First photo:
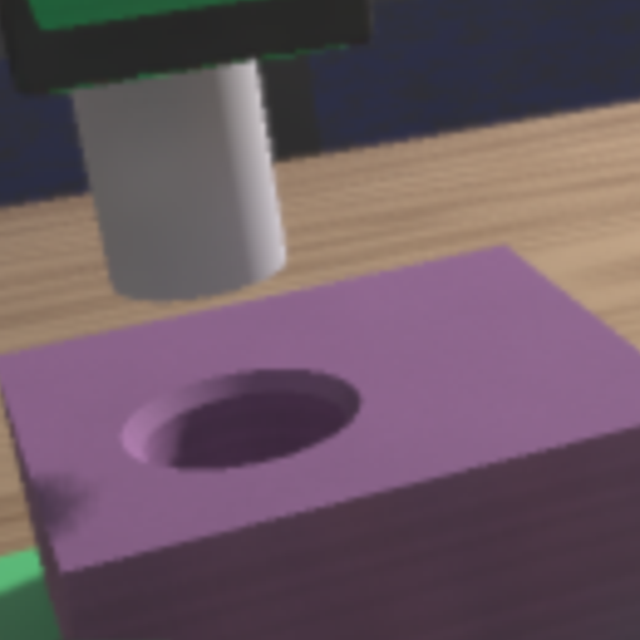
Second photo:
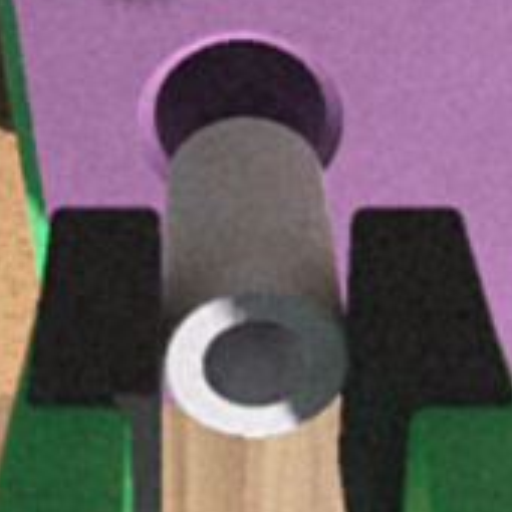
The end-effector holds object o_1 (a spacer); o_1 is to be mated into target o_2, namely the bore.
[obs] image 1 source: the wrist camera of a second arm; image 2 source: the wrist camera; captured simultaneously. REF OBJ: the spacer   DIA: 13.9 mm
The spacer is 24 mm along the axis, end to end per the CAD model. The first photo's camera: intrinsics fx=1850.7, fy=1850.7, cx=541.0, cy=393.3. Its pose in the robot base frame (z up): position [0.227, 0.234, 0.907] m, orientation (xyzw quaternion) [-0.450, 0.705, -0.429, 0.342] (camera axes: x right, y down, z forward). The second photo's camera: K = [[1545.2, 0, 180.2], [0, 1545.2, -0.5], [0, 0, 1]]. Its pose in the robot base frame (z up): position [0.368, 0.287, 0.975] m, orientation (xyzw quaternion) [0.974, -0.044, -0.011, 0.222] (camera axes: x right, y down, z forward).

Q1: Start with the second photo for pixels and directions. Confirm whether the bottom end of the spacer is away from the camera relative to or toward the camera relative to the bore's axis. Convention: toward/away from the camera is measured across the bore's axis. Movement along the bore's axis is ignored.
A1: Toward
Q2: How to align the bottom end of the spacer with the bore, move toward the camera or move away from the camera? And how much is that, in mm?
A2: Away, 1.3 mm
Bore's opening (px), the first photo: (242, 416)
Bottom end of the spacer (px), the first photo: (198, 269)
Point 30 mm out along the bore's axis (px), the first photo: (178, 55)
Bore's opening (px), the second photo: (240, 124)
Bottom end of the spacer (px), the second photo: (244, 186)
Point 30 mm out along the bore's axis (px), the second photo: (253, 319)
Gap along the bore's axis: 13.1 mm
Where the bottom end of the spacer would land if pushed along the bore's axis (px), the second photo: (239, 111)
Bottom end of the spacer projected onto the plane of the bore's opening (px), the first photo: (225, 420)
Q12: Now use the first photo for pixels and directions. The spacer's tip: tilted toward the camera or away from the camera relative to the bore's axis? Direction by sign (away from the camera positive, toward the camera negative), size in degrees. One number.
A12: 0
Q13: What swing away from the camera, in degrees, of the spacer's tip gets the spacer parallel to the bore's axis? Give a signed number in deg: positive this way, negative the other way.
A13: 0
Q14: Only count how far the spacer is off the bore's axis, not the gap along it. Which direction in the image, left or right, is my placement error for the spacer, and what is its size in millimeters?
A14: Left, 1.3 mm
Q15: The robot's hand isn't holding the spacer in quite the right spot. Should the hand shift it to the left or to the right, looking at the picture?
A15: It should shift it to the right.
